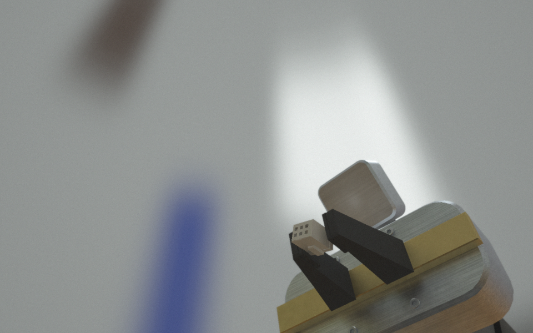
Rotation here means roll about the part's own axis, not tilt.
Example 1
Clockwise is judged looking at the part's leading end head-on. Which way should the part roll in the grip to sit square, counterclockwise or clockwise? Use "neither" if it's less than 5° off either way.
counterclockwise
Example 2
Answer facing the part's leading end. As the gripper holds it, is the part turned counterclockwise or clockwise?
clockwise
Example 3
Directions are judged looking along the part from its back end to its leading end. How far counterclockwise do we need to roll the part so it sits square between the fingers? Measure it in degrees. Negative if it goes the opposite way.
-18
